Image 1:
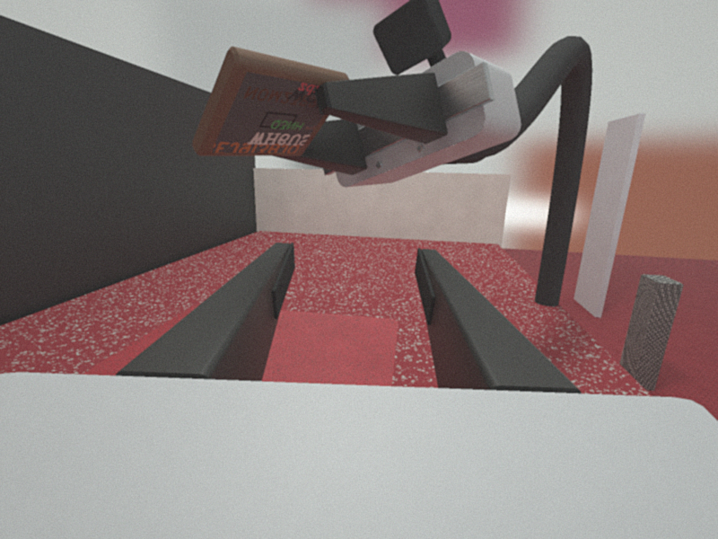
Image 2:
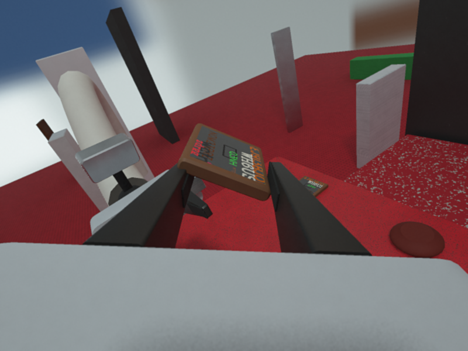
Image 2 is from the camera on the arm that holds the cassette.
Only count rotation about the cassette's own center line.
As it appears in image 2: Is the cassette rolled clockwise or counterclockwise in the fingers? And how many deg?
21 degrees clockwise
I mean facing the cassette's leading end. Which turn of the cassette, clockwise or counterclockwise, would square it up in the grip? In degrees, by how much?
21 degrees clockwise
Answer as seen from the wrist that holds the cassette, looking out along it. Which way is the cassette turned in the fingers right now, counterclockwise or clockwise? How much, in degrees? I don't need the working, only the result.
21 degrees clockwise
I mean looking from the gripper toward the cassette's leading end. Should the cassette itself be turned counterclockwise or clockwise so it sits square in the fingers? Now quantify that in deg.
21 degrees counterclockwise
